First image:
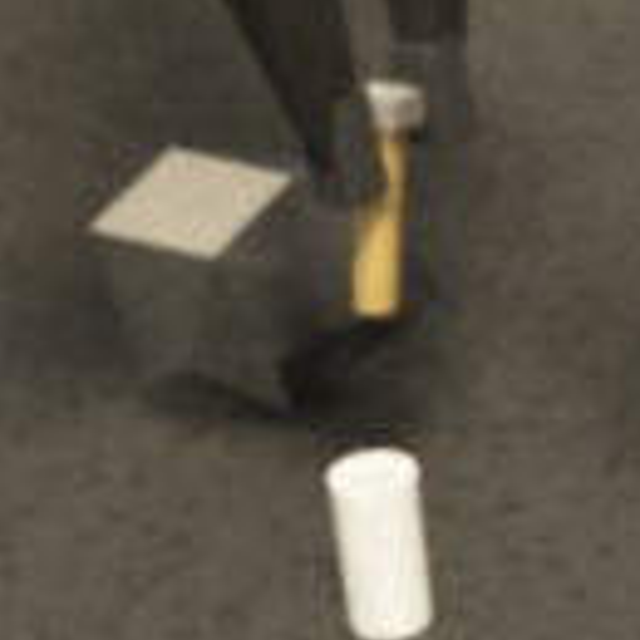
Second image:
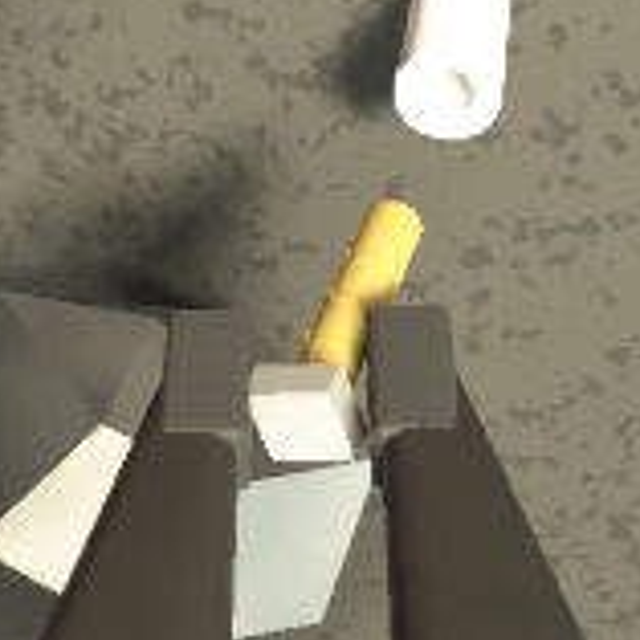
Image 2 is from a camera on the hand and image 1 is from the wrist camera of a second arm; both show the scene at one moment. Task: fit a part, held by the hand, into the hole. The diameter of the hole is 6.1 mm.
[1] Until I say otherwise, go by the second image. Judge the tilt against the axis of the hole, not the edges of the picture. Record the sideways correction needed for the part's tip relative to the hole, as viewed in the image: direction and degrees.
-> Left, 9.6°
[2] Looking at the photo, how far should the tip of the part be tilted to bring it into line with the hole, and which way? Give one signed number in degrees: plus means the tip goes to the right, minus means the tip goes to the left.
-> -9.6°
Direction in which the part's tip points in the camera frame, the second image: [0.31, -0.49, 0.81]
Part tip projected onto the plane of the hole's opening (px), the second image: (417, 87)
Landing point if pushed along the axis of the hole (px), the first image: (393, 465)
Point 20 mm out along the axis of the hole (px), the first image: (356, 338)
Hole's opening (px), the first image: (372, 473)
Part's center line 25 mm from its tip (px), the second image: (311, 402)
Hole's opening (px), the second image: (447, 94)
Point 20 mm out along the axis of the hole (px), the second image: (431, 210)
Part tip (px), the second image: (393, 223)
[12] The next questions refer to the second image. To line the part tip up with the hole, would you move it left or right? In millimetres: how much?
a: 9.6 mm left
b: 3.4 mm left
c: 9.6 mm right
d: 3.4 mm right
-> d
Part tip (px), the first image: (375, 307)
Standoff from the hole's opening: 23.3 mm
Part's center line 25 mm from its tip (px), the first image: (382, 118)
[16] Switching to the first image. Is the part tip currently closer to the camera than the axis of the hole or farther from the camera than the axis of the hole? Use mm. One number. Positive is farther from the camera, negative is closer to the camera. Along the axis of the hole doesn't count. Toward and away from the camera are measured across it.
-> 1.7
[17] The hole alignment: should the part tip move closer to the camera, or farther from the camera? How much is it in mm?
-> Closer, 1.7 mm
